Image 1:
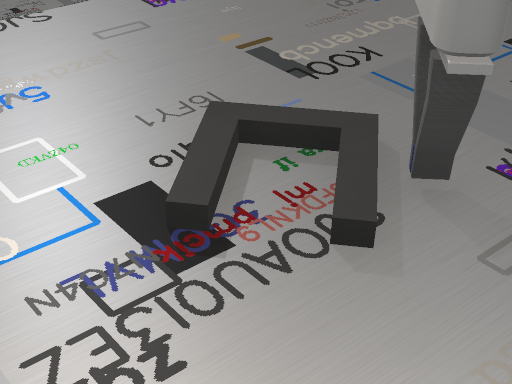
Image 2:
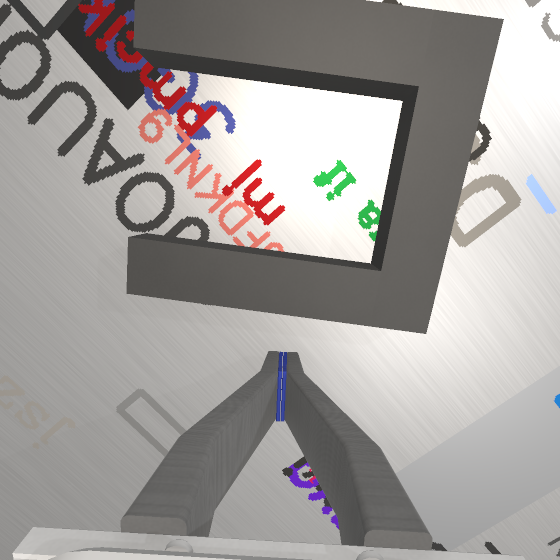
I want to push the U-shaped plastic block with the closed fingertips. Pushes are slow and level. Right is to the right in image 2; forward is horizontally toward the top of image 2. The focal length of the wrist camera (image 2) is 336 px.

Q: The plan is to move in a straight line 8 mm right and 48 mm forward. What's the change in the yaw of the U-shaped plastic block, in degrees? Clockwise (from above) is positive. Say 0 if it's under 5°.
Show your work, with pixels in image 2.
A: The push goes from (282, 374) to (301, 267).
In image 2, it goes mostly up.
The center of mass is at (322, 176).
The push's line passes through the center of mass.
Pushing up, through the center of mass, slides it with almost no turn.
Answer: 0

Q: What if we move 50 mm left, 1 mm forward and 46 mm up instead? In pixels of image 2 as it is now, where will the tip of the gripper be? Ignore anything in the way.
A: (117, 443)

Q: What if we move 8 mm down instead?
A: (282, 365)
